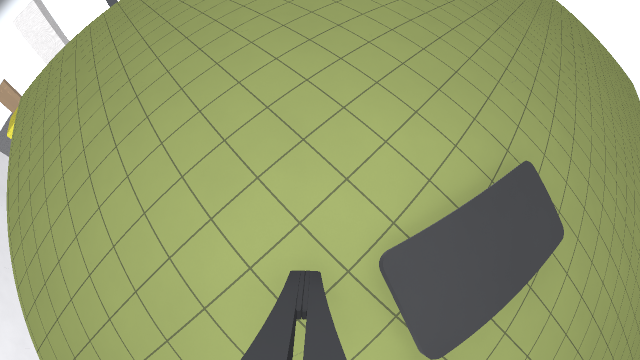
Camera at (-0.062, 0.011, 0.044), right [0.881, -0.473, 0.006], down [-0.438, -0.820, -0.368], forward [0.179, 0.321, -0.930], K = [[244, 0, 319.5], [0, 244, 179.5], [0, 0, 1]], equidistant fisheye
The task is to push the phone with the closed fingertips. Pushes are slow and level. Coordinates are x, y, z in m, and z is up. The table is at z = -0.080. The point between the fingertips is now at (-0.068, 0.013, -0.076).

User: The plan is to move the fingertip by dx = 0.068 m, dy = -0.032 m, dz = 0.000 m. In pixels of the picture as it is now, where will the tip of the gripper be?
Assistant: (447, 259)

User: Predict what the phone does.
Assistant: It slides along with almost no turn.

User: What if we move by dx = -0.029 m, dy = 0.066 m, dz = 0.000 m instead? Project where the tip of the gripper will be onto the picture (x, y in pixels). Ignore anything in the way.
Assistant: (207, 187)
